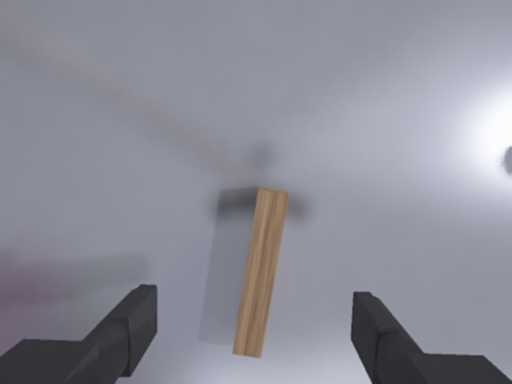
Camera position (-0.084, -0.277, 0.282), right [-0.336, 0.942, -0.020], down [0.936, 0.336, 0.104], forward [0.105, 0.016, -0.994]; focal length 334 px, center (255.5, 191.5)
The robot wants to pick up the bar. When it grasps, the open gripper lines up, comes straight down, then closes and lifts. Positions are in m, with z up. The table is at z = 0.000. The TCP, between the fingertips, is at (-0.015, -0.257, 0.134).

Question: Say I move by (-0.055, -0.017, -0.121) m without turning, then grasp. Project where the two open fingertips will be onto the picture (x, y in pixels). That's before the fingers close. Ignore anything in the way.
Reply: (205, 173) and (316, 176)

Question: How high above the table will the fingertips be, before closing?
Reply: 0.012 m

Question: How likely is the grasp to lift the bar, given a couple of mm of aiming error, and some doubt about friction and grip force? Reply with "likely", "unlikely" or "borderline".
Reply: borderline

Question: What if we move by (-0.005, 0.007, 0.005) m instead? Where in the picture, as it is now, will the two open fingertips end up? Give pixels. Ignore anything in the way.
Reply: (172, 310) and (373, 317)

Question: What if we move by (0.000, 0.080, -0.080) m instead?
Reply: (299, 295) and (427, 299)
